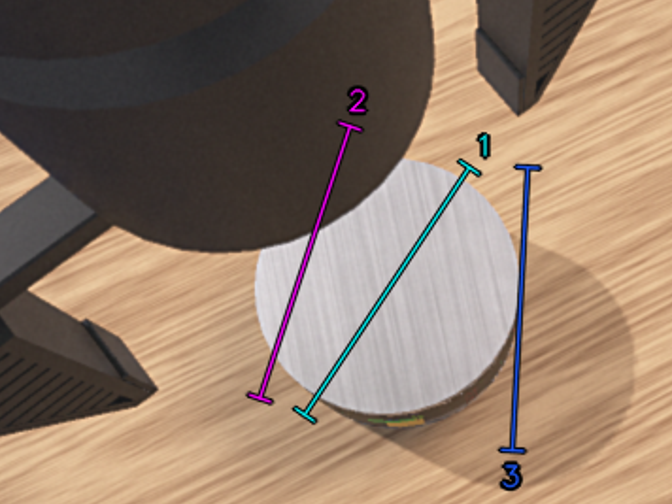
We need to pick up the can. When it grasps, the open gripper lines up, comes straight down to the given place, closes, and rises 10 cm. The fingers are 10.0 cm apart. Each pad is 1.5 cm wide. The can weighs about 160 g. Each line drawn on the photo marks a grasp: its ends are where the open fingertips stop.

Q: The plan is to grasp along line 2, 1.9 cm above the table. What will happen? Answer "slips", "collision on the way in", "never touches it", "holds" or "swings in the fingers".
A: slips
